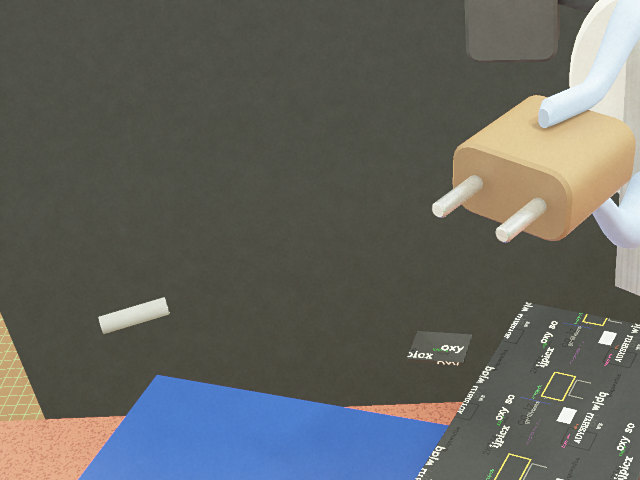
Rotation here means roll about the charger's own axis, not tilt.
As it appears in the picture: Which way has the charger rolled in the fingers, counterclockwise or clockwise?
Clockwise
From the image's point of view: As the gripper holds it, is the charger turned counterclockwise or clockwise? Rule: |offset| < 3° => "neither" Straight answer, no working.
Clockwise
